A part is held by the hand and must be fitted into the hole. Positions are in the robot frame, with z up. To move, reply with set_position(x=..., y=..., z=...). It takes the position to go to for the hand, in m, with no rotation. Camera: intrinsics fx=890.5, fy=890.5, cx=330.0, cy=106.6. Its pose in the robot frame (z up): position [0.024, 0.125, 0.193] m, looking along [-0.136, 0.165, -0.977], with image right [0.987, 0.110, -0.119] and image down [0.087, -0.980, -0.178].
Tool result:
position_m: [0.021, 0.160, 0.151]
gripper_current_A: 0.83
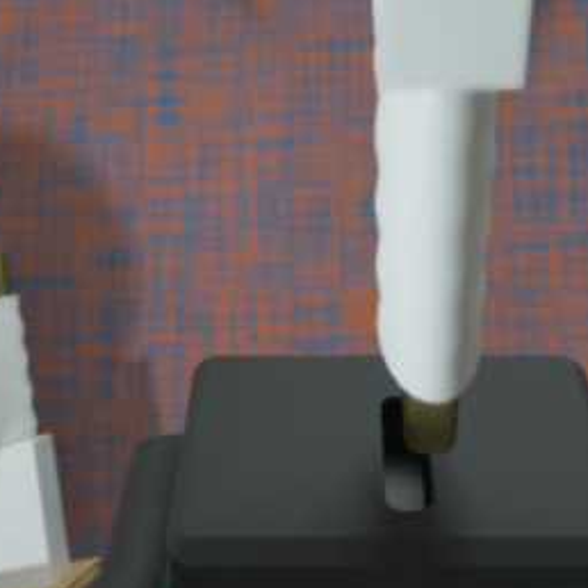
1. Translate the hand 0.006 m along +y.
set_position(x=0.021, y=0.166, z=0.151)
